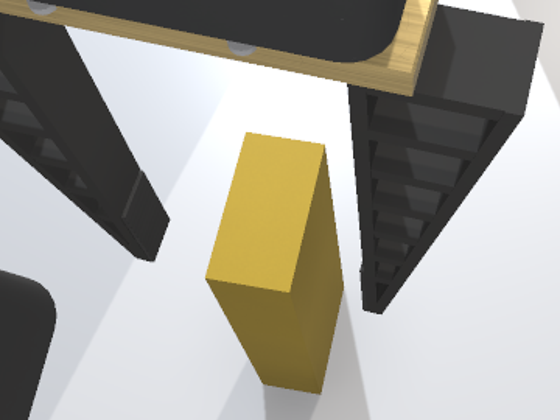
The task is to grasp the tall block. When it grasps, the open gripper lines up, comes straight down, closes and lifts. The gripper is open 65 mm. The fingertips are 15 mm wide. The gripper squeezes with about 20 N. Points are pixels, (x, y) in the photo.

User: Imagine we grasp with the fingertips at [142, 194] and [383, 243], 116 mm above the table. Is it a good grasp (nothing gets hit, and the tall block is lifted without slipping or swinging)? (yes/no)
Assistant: no
